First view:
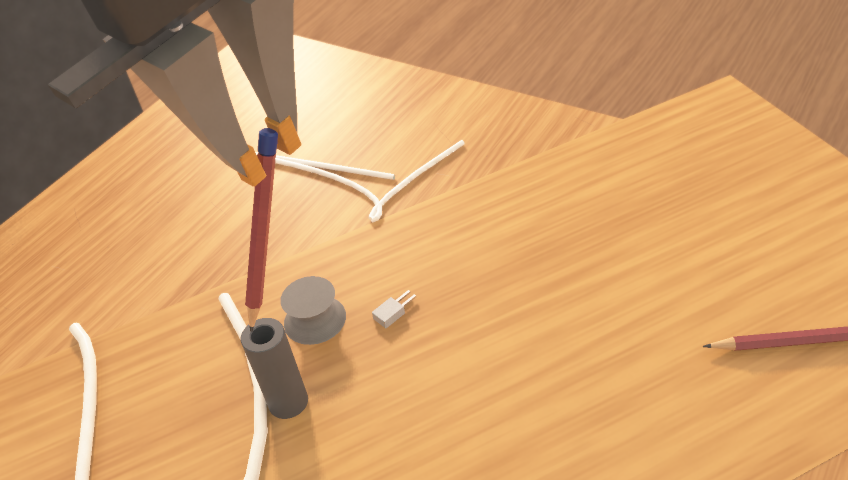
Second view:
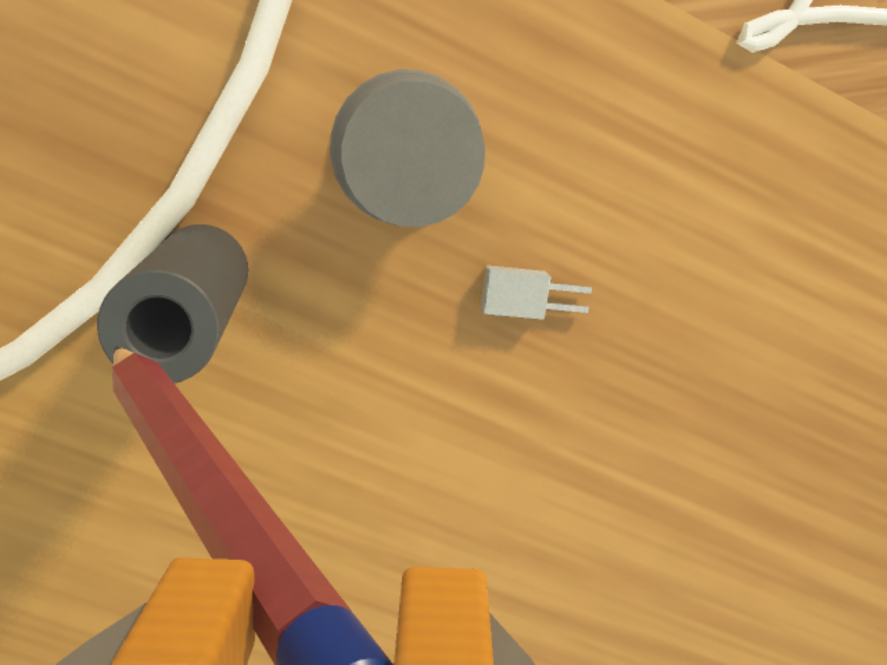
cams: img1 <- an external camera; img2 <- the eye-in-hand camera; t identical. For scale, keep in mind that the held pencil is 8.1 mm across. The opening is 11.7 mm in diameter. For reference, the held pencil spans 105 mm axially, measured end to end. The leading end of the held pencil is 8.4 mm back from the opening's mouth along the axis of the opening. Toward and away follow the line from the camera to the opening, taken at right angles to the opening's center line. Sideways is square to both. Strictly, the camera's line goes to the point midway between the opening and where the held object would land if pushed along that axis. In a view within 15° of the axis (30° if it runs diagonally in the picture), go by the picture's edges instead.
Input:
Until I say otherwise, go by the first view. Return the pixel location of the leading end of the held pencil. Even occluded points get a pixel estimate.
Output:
(251, 332)
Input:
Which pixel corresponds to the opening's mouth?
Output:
(262, 334)
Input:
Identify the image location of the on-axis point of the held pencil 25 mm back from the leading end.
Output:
(255, 288)
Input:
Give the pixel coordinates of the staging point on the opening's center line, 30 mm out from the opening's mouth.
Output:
(246, 294)
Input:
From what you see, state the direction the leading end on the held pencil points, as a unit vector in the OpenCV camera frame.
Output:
[-0.16, 0.87, 0.47]
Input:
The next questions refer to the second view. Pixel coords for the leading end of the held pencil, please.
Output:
(116, 348)
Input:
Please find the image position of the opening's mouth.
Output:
(158, 328)
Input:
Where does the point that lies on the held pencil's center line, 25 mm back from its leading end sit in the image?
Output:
(147, 394)
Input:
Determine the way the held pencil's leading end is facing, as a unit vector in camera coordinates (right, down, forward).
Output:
[-0.48, -0.26, 0.84]
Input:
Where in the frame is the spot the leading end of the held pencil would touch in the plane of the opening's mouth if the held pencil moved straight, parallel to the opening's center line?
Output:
(127, 336)
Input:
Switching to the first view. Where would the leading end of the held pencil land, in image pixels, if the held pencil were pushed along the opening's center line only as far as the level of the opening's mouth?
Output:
(255, 342)
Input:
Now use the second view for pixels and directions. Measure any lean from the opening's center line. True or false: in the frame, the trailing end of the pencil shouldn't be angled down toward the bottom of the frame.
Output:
True
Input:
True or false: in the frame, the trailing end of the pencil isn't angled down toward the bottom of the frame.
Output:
False
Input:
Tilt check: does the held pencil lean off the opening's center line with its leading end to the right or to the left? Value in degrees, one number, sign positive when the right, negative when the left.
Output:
-23
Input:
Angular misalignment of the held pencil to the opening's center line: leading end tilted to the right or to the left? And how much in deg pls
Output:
left, 23°
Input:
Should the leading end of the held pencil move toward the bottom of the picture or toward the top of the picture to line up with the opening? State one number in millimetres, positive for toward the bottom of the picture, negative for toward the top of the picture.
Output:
-1.3
